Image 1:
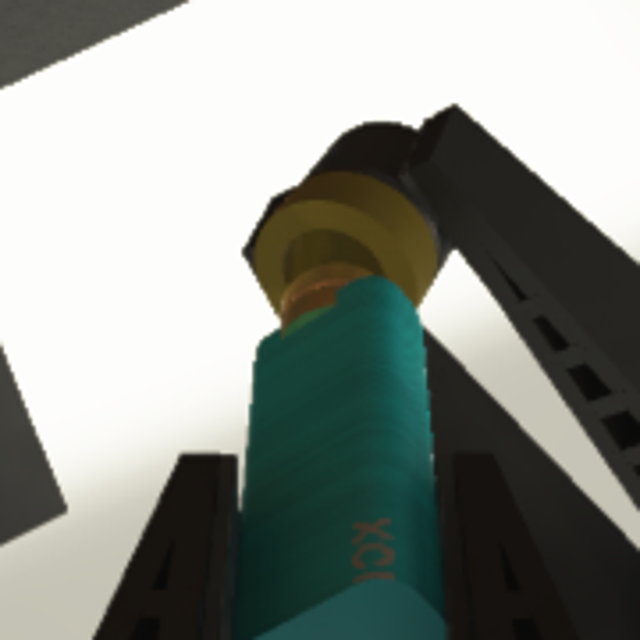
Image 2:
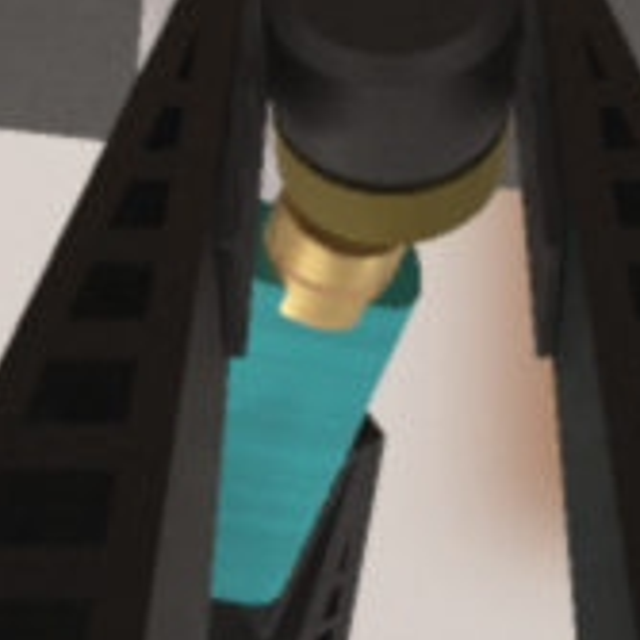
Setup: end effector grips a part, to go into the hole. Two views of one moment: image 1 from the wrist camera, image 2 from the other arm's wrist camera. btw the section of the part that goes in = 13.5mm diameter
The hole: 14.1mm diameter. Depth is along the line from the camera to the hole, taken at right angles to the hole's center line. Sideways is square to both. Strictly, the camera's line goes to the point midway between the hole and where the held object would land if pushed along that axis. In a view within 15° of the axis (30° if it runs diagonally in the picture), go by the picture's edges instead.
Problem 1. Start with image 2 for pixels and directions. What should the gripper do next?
Tilt the part's back end 18° right and 11° away from the camera, pivoting on its leading end. Shift the part 4.3 mm right and 0.6 mm away from the camera. Then slide it straight in.
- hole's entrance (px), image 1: [334, 278]
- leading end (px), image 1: [337, 309]
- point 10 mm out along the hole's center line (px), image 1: [303, 321]
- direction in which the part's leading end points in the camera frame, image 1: [0.01, -0.55, 0.84]
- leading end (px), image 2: [347, 206]
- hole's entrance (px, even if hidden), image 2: [391, 145]
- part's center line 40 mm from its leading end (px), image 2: [237, 466]
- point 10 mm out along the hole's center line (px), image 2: [391, 207]
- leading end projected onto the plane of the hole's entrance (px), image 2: [345, 151]
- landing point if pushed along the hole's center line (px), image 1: [363, 271]
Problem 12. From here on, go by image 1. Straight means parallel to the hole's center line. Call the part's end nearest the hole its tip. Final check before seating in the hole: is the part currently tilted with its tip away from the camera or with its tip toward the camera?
It is tilted with its tip 12° away from the camera.
